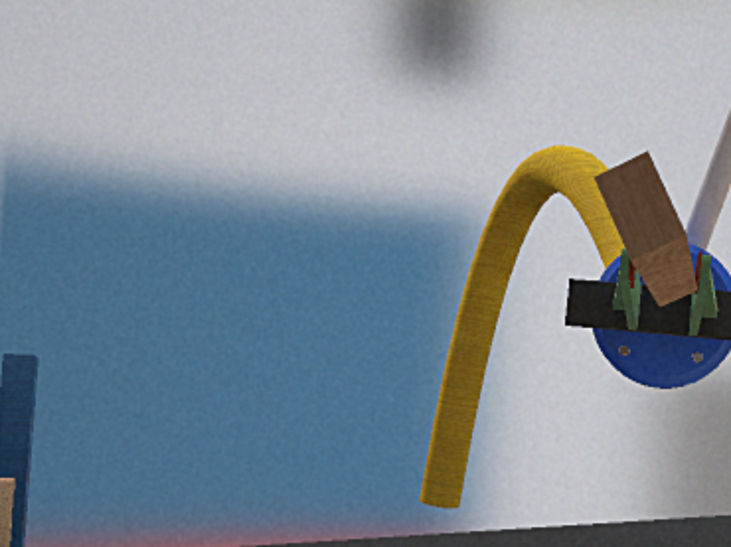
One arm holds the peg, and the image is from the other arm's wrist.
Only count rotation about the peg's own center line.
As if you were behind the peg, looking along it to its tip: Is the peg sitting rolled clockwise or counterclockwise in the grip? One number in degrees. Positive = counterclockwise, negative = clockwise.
-28.9
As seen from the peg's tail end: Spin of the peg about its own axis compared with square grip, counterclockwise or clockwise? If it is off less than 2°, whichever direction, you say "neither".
Clockwise
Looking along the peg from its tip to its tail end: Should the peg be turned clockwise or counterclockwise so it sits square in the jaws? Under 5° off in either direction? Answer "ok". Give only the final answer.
Clockwise
